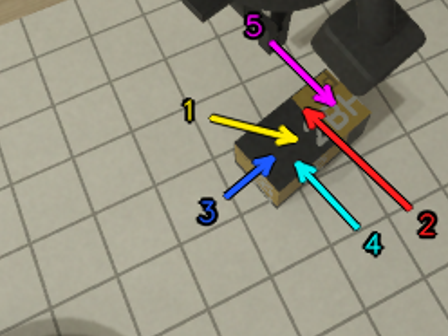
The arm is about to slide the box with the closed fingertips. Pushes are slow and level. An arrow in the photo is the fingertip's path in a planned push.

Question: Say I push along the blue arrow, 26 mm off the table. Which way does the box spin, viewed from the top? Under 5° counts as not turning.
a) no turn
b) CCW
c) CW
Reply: a
